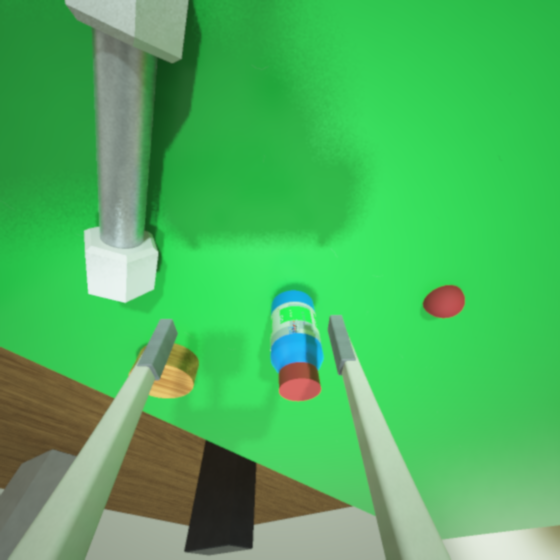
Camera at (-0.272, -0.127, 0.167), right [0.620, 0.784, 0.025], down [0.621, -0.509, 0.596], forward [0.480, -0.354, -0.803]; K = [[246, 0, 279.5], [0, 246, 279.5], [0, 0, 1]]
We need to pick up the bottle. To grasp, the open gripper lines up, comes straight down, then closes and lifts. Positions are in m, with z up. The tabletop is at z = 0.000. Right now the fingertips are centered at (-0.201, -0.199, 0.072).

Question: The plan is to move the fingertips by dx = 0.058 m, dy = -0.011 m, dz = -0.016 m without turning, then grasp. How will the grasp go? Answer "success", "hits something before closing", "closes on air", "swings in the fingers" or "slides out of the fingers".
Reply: success

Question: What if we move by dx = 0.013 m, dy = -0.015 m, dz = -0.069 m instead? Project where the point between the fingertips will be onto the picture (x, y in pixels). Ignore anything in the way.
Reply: (255, 279)

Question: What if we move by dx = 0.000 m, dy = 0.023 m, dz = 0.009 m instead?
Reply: (285, 317)

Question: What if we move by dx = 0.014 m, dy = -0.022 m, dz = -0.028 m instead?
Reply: (244, 318)

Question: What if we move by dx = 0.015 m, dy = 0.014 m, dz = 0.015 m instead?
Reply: (290, 350)
